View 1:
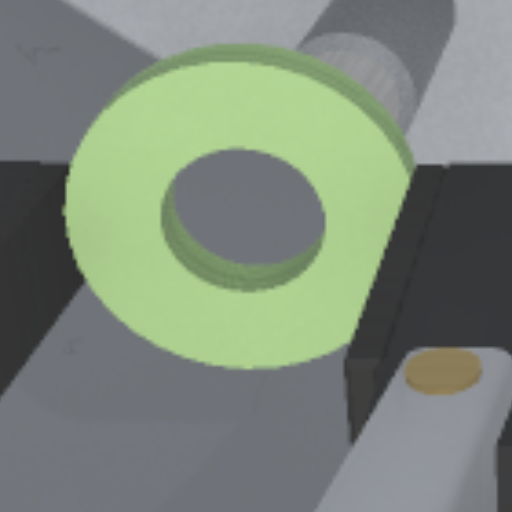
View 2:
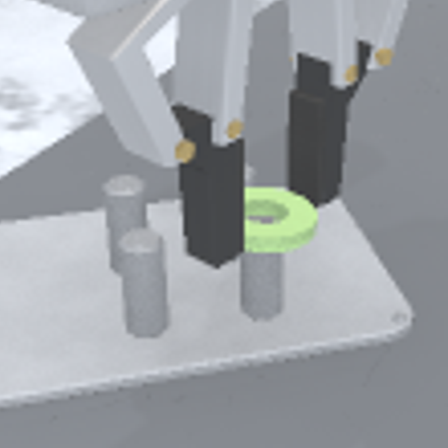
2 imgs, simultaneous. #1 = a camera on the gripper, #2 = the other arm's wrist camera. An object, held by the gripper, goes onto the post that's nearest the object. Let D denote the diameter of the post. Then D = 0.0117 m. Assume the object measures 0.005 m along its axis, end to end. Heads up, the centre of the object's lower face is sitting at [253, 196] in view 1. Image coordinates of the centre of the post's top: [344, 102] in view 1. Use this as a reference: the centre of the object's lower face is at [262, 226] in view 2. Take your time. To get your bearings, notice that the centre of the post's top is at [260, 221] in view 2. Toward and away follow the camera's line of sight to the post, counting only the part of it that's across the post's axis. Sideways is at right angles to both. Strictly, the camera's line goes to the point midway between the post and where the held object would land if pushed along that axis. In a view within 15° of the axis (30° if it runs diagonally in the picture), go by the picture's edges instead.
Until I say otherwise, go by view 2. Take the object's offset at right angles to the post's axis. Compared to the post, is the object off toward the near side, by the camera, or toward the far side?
Toward the near side, 10 mm.
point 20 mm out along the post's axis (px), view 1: [289, 198]
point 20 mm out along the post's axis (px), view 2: [259, 154]
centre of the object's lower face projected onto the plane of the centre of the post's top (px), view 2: [262, 240]
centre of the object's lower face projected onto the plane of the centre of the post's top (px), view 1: [265, 177]
